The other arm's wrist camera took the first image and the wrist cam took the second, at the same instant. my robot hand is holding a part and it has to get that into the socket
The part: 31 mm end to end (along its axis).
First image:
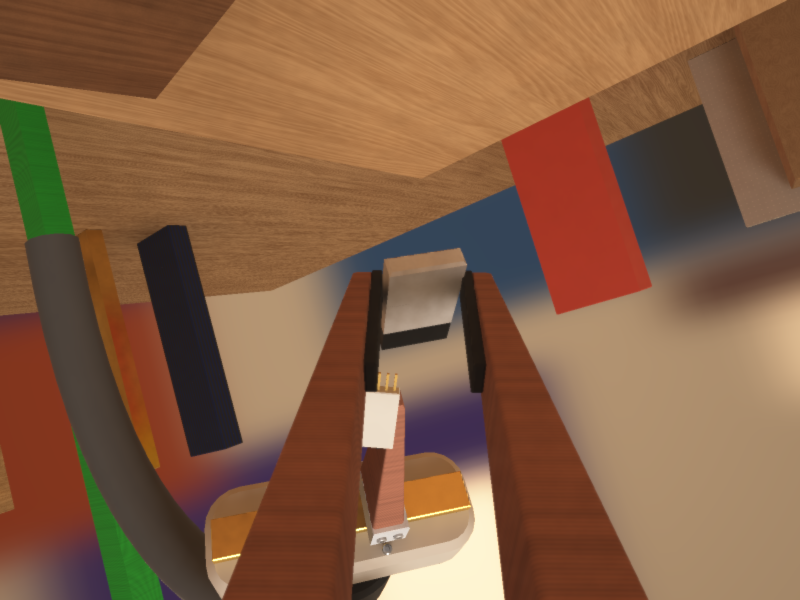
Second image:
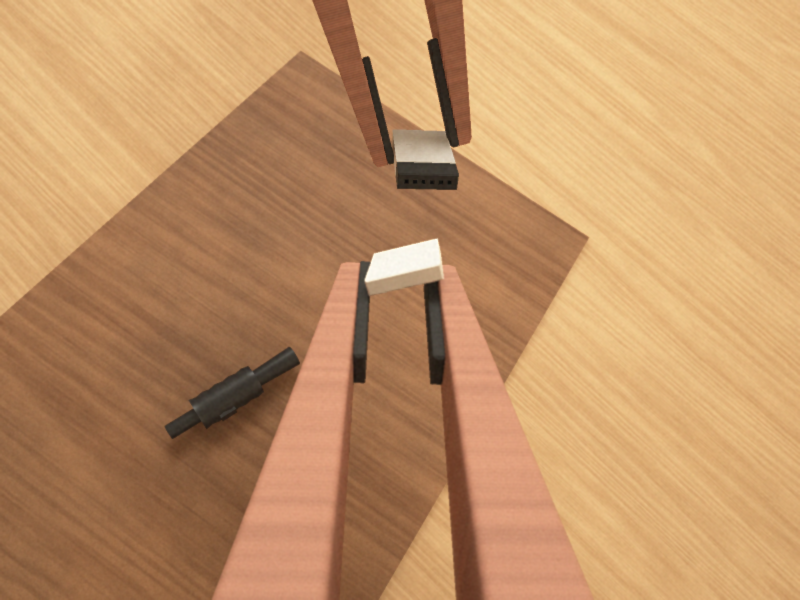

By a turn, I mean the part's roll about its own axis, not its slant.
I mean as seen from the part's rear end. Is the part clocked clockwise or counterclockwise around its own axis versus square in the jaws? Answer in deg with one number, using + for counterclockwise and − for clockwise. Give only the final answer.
+16
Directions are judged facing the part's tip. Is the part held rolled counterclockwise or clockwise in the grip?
clockwise
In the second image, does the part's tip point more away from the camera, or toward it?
away
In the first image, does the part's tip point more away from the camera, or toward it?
toward
